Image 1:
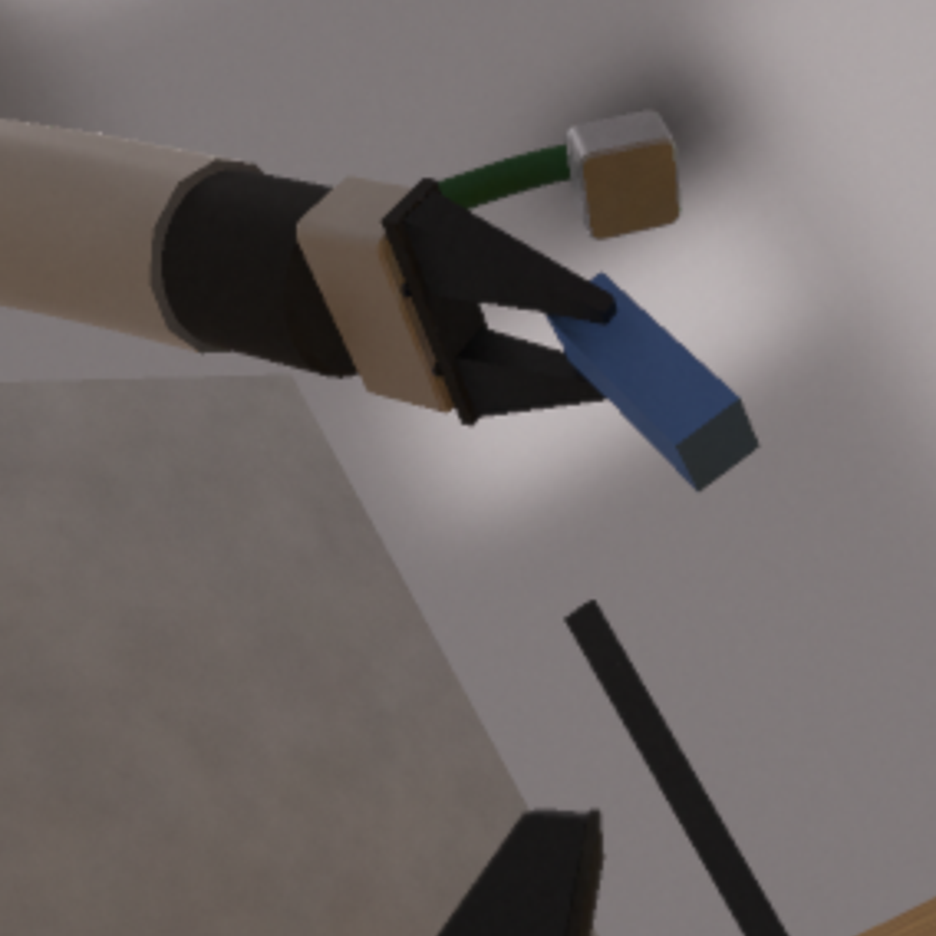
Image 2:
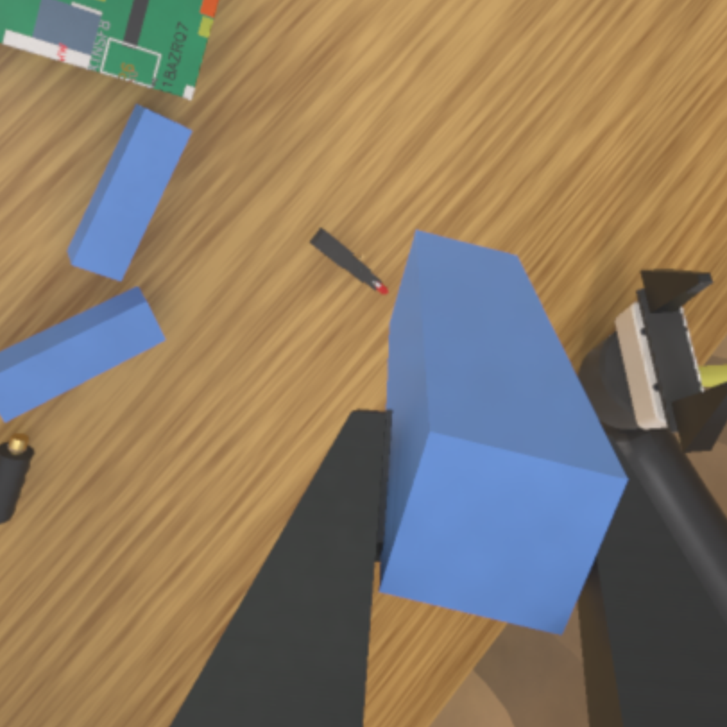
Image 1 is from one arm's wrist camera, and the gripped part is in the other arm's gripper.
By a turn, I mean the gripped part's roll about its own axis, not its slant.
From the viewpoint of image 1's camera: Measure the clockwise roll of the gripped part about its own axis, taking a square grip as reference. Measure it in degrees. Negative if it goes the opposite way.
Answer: -9.8
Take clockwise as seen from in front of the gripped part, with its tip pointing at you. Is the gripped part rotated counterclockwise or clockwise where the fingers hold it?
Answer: Counterclockwise
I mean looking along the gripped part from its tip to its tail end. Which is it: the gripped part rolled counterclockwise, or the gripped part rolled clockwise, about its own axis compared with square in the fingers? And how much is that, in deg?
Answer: Counterclockwise, 9.8 degrees
